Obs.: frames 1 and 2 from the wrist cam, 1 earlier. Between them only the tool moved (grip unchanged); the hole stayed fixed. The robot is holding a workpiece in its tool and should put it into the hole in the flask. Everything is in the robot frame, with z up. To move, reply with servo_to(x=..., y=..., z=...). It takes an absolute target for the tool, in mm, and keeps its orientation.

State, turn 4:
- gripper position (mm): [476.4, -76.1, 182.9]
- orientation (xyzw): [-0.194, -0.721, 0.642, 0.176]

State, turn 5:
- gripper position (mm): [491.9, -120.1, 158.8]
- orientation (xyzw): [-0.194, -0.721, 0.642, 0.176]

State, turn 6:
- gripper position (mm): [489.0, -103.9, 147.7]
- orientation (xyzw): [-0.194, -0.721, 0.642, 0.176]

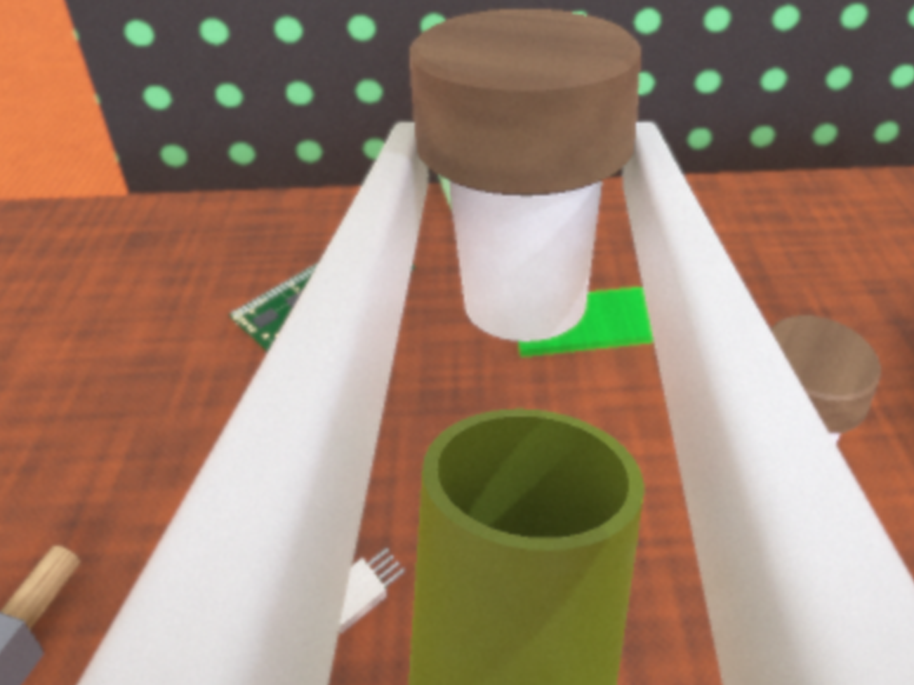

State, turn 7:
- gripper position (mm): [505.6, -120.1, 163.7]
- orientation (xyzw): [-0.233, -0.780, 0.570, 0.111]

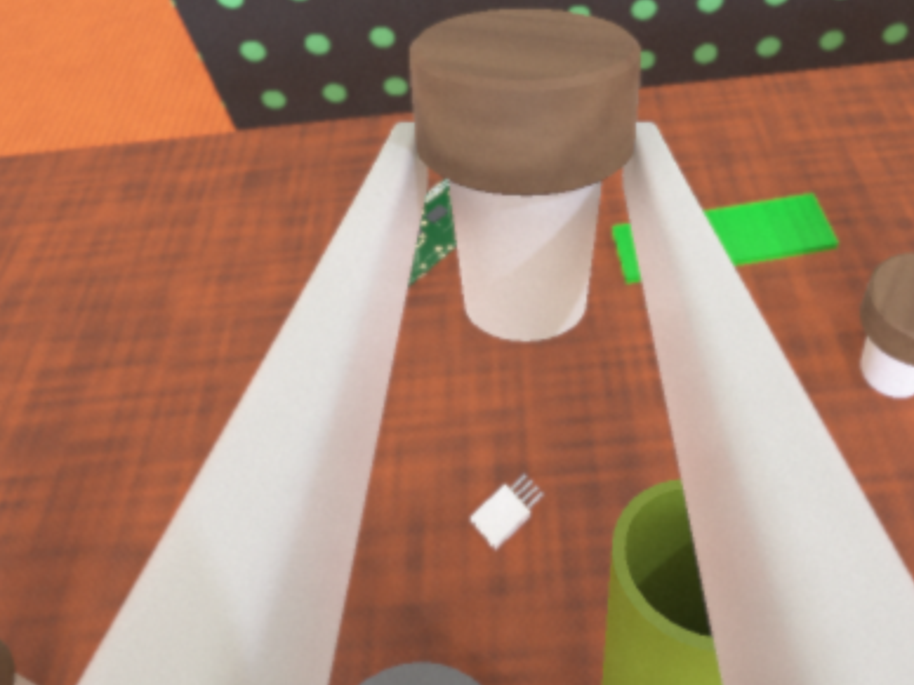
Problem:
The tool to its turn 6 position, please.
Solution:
servo_to(x=489.0, y=-103.9, z=147.7)
